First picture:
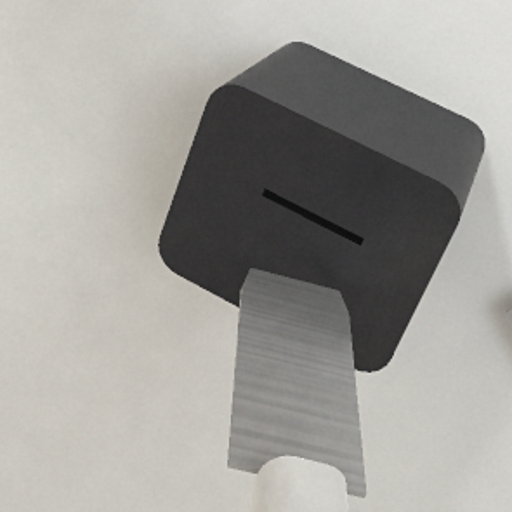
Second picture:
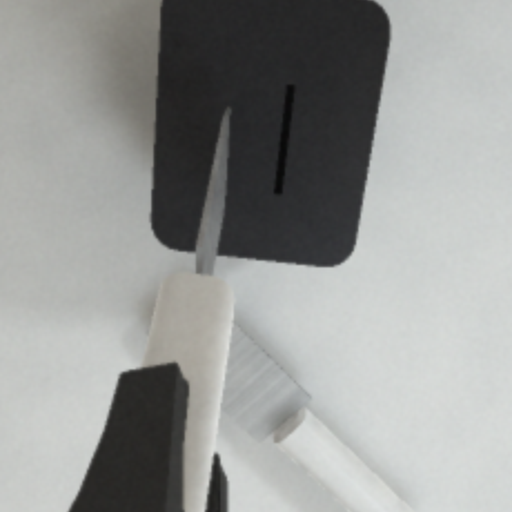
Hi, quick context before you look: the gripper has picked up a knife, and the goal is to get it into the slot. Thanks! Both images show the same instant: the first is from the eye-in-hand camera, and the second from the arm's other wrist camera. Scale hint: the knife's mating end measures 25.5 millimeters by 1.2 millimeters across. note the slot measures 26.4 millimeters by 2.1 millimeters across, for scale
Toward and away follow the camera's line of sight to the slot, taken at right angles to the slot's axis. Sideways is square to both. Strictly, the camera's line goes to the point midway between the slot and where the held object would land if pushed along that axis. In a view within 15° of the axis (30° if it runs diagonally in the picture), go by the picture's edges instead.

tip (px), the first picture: (295, 280)
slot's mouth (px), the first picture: (312, 216)
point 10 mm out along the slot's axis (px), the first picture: (299, 234)
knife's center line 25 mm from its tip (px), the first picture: (296, 354)
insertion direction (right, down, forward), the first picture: [0.31, -0.25, 0.92]
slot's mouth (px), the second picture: (284, 141)
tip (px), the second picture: (226, 149)
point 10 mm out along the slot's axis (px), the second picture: (285, 148)
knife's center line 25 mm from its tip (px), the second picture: (215, 208)
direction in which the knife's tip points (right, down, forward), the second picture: [0.06, -0.76, 0.65]
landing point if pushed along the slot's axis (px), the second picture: (227, 145)
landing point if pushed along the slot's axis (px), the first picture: (302, 269)
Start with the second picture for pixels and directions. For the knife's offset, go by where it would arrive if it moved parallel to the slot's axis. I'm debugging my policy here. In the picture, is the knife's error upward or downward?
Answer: Downward
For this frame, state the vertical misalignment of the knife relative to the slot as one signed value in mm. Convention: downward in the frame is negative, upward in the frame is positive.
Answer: -1 mm
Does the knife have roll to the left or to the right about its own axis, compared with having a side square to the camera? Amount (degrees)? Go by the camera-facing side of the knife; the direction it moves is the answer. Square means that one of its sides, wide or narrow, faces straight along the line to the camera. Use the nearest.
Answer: 7° left
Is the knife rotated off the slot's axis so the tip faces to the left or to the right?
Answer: right
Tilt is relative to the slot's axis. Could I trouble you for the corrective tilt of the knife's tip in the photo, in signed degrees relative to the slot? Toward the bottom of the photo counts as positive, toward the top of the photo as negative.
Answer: +20°
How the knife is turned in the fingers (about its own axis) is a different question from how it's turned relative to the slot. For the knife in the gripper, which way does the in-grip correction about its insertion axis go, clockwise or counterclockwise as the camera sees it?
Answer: counterclockwise
